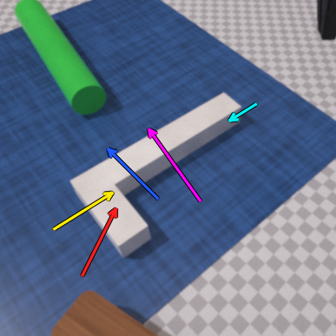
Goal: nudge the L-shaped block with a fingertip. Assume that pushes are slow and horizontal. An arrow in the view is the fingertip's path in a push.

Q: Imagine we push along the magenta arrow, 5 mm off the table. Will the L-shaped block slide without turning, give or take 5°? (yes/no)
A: no
